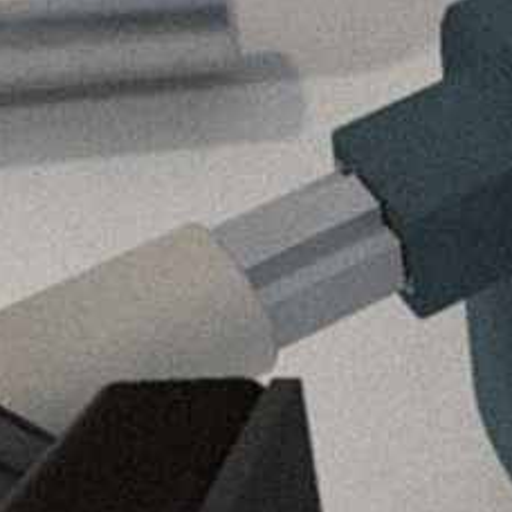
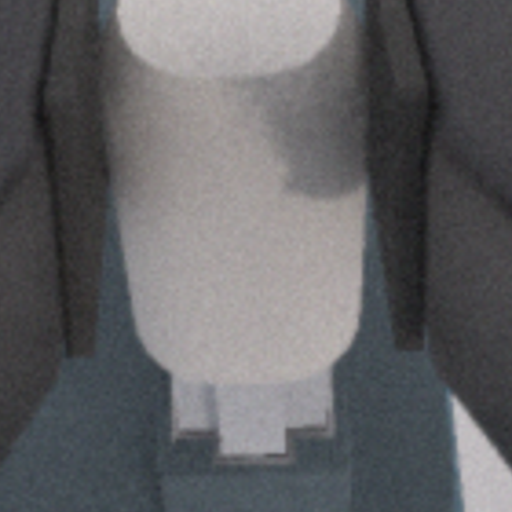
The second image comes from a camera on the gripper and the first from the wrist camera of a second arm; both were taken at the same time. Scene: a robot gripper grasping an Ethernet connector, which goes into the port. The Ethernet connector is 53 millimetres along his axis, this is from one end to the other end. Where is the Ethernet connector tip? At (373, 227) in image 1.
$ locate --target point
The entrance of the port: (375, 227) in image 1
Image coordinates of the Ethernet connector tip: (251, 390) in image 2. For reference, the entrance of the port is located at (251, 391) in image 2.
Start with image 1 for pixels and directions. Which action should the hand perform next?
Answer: It's lined up and straight, so slide it straight in.
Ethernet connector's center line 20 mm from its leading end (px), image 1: (188, 316)
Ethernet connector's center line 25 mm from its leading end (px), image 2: (242, 242)
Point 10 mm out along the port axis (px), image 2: (248, 336)
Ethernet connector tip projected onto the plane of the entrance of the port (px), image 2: (251, 391)
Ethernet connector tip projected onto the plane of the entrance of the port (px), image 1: (375, 227)
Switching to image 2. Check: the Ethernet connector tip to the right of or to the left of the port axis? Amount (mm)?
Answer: 0.0 mm
